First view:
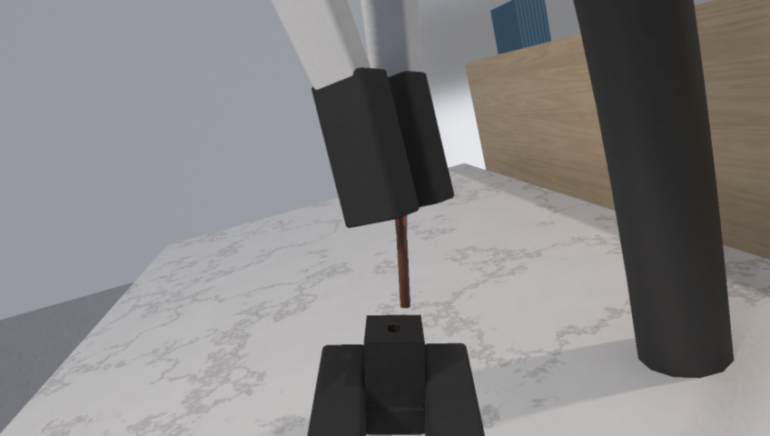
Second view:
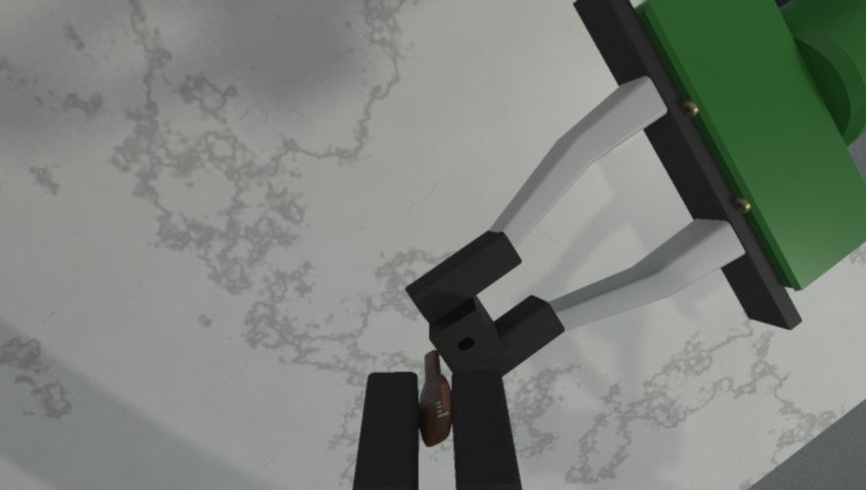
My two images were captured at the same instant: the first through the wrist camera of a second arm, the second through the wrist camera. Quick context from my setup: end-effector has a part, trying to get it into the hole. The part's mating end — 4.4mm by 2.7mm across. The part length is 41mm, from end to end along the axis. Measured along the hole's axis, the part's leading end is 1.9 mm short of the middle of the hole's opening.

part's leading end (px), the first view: [405, 305]
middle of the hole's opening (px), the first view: [393, 327]
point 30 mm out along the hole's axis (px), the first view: [391, 203]
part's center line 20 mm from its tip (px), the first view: [401, 228]
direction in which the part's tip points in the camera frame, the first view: [0.06, 0.97, 0.22]
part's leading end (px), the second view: [431, 355]
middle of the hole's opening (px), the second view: [466, 344]
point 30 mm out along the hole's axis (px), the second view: [474, 393]
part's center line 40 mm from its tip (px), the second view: [437, 436]
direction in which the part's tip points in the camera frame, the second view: [-0.03, -0.23, 0.97]
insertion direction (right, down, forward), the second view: [-0.01, -0.20, 0.98]
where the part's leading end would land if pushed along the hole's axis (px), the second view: [431, 353]
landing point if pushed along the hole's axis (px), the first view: [405, 312]

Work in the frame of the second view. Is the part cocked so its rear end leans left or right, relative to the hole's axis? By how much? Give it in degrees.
right, 1.3 degrees

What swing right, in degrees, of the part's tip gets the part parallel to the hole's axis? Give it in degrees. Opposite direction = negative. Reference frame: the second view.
1.3

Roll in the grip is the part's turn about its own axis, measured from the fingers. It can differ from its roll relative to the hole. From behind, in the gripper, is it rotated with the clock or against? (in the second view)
against

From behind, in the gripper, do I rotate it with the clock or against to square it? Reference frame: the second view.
with

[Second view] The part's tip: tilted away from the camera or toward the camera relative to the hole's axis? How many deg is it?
toward, 1.8 degrees

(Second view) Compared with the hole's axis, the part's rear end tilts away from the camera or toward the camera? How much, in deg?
away, 1.8 degrees

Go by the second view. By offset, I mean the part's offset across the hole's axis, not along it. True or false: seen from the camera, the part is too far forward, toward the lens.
False

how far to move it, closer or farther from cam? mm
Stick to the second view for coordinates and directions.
closer, 2 mm

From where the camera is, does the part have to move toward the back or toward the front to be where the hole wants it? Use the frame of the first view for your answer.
front

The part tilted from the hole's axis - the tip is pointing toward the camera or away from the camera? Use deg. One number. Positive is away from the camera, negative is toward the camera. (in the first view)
0.3
